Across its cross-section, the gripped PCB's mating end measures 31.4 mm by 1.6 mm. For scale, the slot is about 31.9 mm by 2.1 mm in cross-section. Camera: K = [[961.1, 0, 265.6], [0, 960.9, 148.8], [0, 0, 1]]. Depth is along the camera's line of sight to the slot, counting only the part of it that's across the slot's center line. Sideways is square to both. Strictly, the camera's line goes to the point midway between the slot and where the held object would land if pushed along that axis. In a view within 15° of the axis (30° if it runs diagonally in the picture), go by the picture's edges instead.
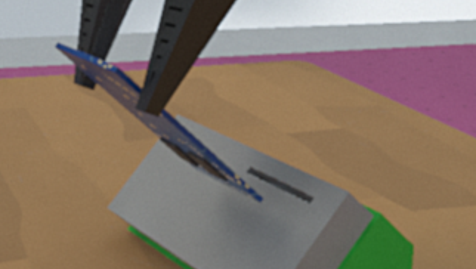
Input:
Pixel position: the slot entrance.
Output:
[278, 184]
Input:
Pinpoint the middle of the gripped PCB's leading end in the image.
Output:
[229, 184]
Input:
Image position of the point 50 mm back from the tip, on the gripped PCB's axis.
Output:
[115, 83]
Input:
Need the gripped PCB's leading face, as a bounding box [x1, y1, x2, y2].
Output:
[197, 166, 264, 203]
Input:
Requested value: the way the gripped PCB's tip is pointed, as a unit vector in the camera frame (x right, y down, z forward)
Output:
[0.55, 0.53, 0.64]
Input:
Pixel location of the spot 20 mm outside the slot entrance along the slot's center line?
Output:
[236, 145]
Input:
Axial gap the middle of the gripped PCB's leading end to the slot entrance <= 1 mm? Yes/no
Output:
No
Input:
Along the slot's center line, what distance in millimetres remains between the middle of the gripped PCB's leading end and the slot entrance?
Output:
9.7 mm
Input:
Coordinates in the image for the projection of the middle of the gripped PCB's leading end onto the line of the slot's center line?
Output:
[258, 166]
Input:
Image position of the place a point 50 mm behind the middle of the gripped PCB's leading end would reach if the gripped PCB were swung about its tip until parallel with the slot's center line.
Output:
[110, 80]
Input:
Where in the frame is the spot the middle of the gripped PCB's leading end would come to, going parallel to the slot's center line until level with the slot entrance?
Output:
[249, 201]
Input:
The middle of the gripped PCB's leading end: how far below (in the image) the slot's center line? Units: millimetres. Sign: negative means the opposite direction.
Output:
9.4
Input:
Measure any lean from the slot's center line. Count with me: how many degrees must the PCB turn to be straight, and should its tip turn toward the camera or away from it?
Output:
3.3 degrees, toward the camera.
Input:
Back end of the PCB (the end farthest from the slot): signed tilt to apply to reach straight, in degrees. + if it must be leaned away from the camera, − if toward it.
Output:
3.3°
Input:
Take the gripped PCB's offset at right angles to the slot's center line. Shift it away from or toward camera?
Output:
Toward
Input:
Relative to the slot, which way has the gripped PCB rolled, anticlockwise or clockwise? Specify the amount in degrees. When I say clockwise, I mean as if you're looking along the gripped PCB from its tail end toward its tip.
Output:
Anticlockwise, 1.0°
